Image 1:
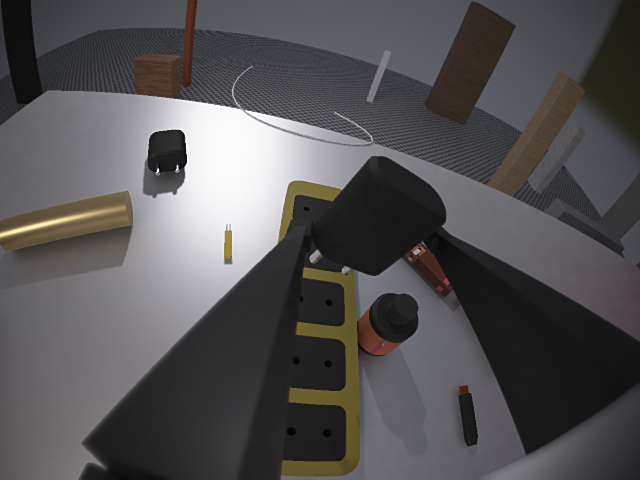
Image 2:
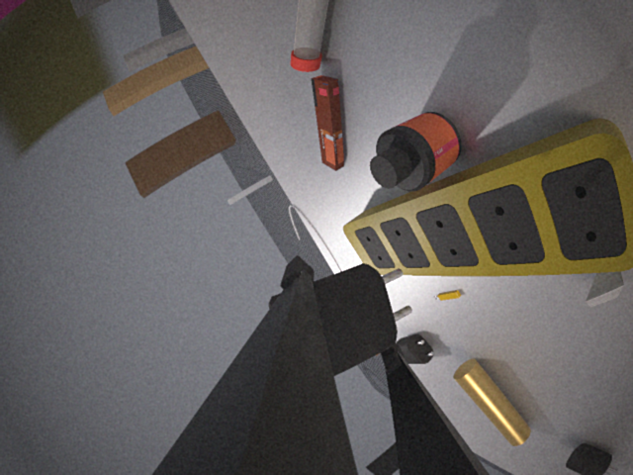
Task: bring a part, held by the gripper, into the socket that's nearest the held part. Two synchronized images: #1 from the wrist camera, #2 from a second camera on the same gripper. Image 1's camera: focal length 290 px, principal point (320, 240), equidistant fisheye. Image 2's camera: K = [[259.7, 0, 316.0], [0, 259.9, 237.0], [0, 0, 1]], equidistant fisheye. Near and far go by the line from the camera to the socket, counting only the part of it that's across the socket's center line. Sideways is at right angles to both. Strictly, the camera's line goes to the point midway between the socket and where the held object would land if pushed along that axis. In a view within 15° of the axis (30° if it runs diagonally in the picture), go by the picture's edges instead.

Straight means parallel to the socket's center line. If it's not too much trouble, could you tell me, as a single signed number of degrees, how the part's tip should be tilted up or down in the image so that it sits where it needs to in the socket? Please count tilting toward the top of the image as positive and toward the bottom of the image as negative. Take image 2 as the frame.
+14°
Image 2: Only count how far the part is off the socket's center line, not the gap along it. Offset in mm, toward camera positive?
2.0 mm
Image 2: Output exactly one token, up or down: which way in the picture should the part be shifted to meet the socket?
up
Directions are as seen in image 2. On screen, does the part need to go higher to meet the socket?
Yes
